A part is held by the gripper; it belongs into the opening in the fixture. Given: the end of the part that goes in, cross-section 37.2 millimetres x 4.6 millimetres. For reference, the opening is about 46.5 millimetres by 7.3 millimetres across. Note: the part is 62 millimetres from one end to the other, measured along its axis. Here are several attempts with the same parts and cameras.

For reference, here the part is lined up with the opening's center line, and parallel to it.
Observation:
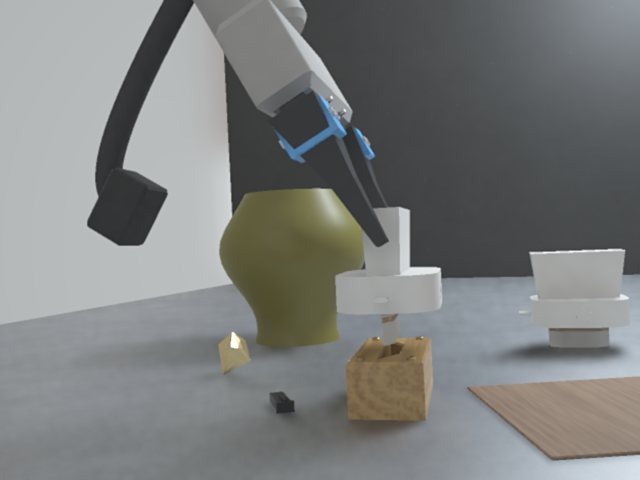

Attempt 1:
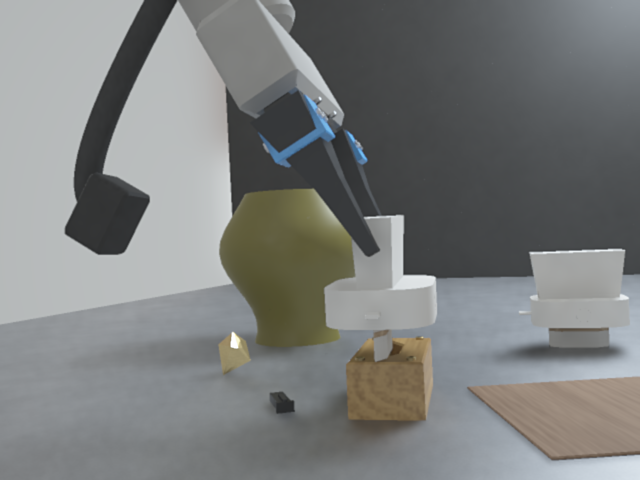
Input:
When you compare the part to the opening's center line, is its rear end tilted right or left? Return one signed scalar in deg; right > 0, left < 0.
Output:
0
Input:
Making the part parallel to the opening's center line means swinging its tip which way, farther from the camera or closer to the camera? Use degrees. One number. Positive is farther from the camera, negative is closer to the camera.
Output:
-2
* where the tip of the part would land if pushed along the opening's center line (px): [385, 354]

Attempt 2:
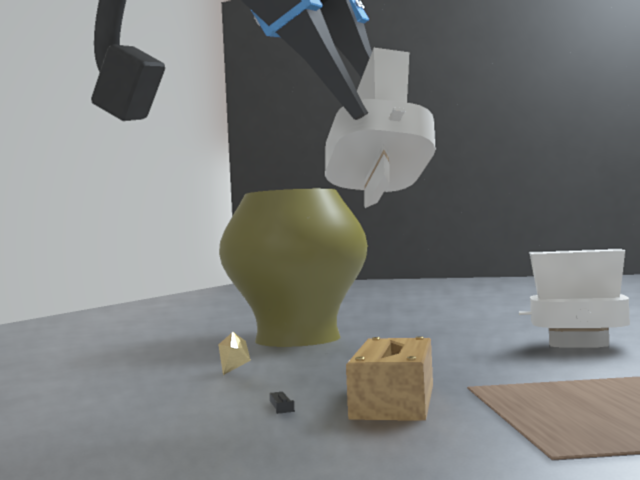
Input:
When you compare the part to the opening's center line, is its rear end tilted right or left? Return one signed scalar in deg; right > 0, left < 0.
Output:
1
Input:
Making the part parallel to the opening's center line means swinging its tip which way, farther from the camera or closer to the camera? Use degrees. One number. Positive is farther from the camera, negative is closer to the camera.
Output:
24
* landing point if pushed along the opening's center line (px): [386, 348]

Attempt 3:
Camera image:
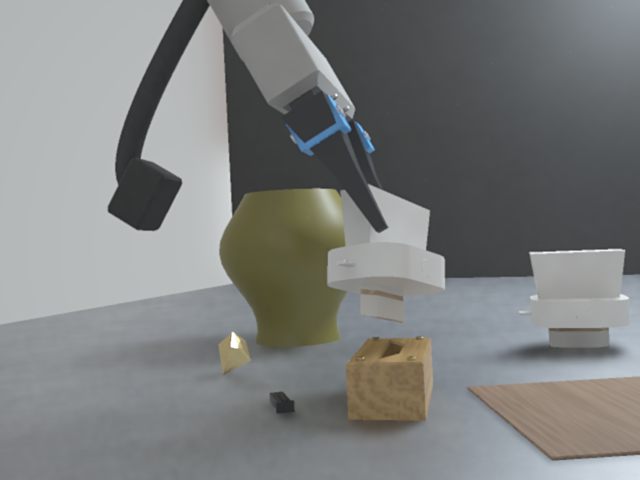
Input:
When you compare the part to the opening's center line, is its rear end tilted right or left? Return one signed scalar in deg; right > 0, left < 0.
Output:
3
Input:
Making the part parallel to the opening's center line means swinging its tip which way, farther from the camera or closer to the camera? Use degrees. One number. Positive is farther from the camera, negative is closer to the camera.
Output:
15
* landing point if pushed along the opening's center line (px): [387, 343]

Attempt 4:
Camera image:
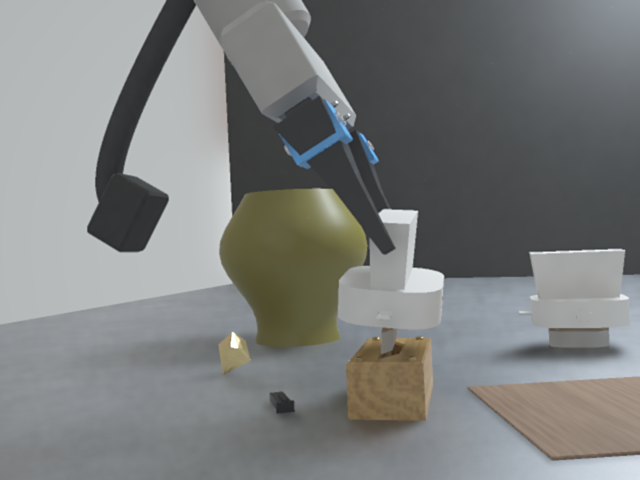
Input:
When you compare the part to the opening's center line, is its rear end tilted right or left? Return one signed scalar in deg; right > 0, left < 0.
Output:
5
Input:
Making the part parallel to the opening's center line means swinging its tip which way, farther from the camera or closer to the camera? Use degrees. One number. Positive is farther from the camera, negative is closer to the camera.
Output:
-8
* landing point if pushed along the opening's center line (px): [390, 347]

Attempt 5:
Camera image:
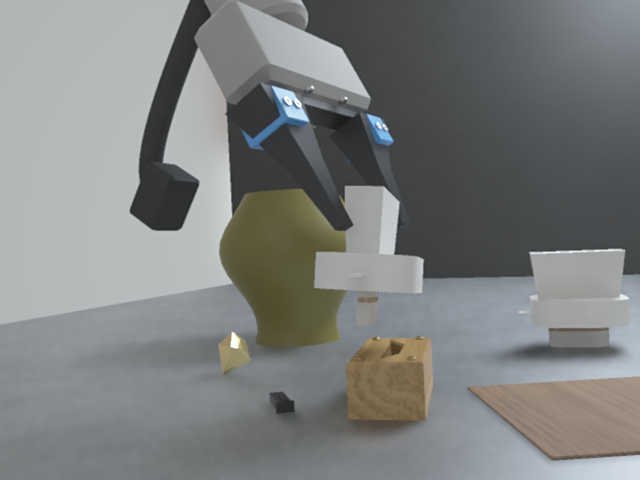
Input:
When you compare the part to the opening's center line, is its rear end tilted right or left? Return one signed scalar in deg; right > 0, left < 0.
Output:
5
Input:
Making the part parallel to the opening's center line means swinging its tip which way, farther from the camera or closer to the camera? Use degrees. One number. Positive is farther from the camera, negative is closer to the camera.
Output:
4
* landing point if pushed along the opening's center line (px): [369, 350]

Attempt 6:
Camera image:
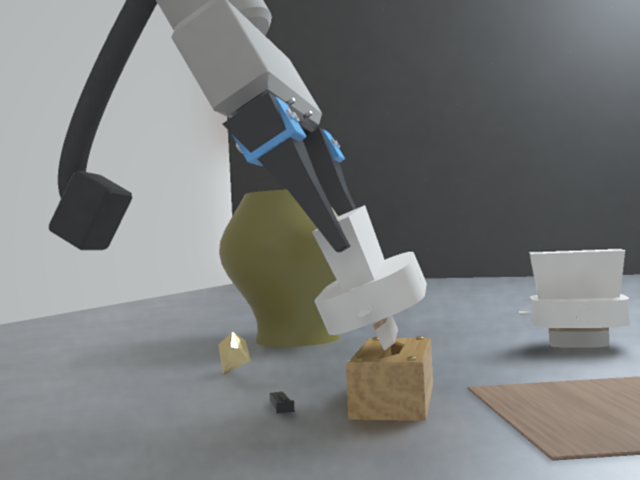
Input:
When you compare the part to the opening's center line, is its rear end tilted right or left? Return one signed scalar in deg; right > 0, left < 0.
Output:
-20
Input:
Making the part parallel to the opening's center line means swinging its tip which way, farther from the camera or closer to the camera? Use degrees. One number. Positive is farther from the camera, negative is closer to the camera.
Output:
-5
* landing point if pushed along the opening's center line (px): [392, 349]

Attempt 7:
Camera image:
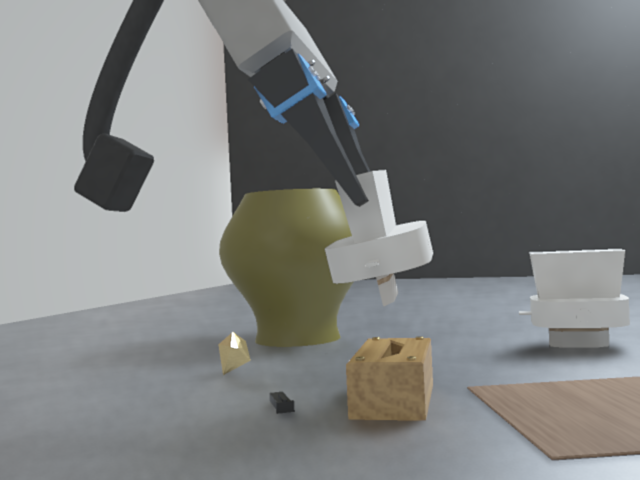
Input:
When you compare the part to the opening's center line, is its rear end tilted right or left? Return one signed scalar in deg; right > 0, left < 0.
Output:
-11
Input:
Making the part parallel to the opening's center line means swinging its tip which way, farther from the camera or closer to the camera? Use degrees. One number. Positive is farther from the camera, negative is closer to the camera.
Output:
-4
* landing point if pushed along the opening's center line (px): [394, 345]
